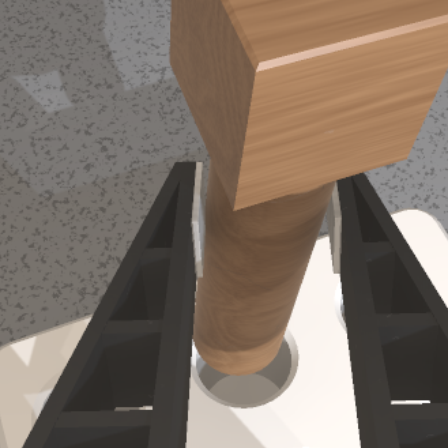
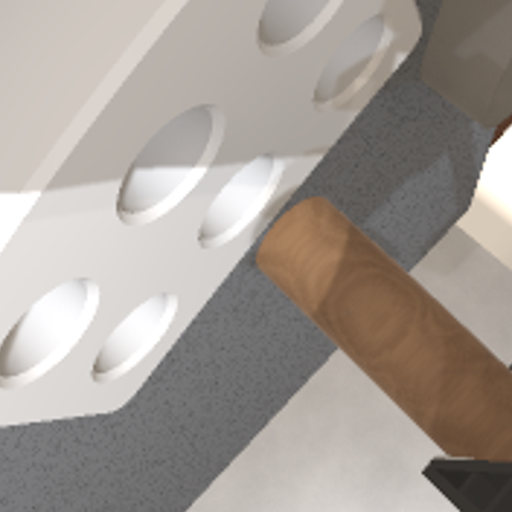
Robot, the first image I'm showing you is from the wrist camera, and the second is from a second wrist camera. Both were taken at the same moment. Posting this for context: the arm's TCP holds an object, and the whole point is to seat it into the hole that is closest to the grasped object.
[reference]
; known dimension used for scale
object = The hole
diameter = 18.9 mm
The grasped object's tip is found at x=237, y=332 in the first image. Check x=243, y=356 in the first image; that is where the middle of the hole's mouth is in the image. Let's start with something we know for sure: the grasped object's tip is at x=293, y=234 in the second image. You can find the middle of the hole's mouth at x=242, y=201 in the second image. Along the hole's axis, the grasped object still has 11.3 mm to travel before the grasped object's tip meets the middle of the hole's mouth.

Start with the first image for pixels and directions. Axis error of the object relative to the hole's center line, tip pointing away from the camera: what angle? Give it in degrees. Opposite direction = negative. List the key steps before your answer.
If it were straight, the object would be seen about 28° from end-on
It's seen about 22° from end-on
Its back end leans 28 - 22 = 6° toward the camera, so its tip points away from the camera
=> 6

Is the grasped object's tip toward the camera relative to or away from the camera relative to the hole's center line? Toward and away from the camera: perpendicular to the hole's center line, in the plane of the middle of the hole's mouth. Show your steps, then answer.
The first image: tip at x=237, y=332, hole at x=243, y=356
The second image: tip at x=293, y=234, hole at x=242, y=201
Let g be the gap along the axis, d the offset away from the first image's camera, and s the offset to the right in the first image
s ≈ -1.1 mm
In the first image it looks 4.5 mm out along the axis: 0.45 g + 0.89 d + 0.01 s = 4.5
In the second image it looks 10.4 mm out along the axis: 0.94 g + 0.34 d - 0.1 s = 10.4
Solving: g = 11.2 mm, d = -0.6 mm
=> Toward

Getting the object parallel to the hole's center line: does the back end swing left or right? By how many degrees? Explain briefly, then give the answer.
Tip at x=237, y=332
50 mm back along its center line: x=266, y=197
If it were straight, that would be at x=232, y=163
The difference has a component of 33.5 px right
At about 7.15 px/mm, that's 33.5 / 7.15 = 4.7 mm
Its back end leans asin(4.7 / 50) = 5° that way, so its tip points left
=> Left, 5°

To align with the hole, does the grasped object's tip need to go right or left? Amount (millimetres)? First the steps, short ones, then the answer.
Tip at x=237, y=332, hole at x=243, y=356
Gap along the axis ≈ 11.3 mm
Pushed straight in, it lands at x=238, y=359
Its miss has a component of 5.5 px left
Scale that way ≈ 5.11 px/mm
Offset = 5.5 / 5.11 = 1.1 mm
=> Right, 1.1 mm

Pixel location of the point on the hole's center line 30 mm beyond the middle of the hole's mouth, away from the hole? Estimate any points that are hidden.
x=242, y=275

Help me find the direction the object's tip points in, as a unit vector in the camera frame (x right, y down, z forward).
[-0.09, 0.51, 0.86]

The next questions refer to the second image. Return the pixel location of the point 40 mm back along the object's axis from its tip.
x=460, y=395

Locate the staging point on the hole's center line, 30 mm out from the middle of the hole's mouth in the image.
x=371, y=309

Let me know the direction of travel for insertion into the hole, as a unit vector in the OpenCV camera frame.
[-0.73, -0.66, 0.16]

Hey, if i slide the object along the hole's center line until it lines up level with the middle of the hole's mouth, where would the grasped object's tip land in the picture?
x=246, y=195
